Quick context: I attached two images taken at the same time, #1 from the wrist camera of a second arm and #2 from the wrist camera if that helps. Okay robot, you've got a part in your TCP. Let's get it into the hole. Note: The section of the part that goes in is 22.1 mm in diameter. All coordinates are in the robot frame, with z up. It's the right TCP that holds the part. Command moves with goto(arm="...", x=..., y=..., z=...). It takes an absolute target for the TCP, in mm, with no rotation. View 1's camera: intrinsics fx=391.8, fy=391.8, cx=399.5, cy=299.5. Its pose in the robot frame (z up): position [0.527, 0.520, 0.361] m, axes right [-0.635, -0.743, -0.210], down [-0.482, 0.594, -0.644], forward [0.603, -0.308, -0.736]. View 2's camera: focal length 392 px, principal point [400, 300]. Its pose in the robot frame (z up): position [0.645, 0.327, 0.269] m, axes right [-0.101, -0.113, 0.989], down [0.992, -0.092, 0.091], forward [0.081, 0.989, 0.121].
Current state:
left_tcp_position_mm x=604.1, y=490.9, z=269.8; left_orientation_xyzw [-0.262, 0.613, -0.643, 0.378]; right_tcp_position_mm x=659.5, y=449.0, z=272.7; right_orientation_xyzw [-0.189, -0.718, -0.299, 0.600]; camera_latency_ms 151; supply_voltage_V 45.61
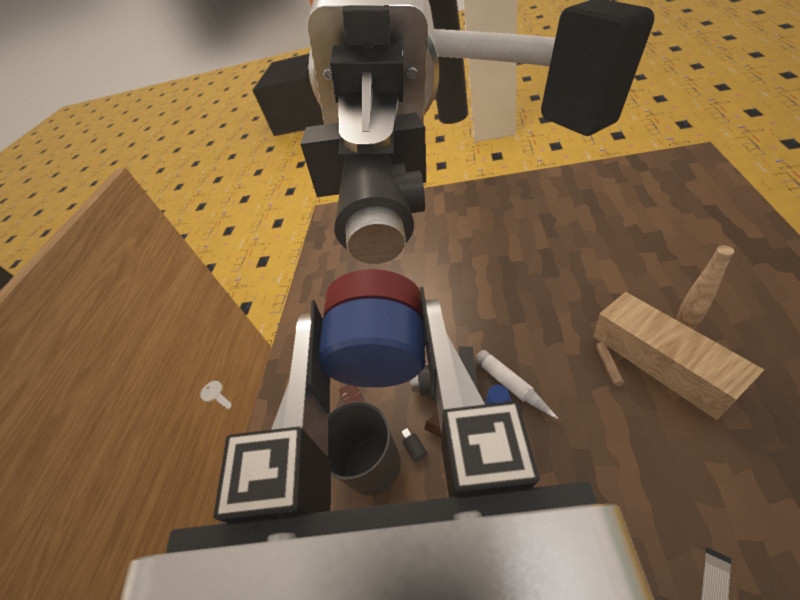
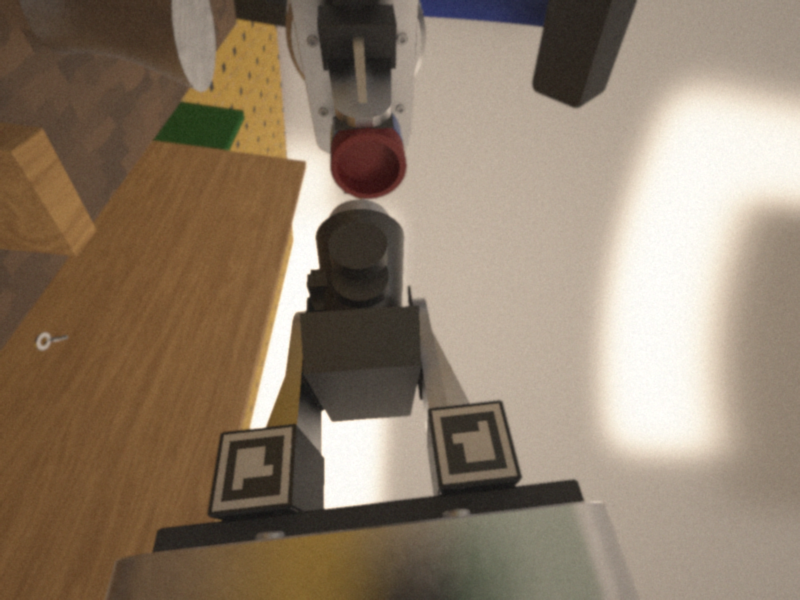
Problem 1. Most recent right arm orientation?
[-0.189, -0.718, -0.299, 0.600]

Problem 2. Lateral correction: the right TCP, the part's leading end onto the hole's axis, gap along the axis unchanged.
goto(arm="right", x=658.2, y=448.3, z=277.4)

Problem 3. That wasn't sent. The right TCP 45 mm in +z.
goto(arm="right", x=659.5, y=449.0, z=317.7)
